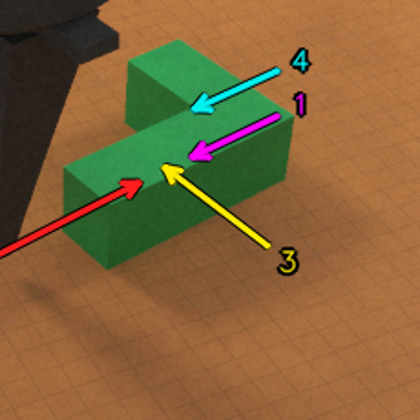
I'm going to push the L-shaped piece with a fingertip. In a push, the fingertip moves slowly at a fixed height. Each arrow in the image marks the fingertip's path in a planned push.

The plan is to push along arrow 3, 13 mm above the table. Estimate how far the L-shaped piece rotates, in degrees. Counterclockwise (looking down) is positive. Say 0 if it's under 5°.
-9

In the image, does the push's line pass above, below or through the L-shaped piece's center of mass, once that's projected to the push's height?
Below it

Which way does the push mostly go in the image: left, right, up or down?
left

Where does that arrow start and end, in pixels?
From [268, 246] to [165, 167]
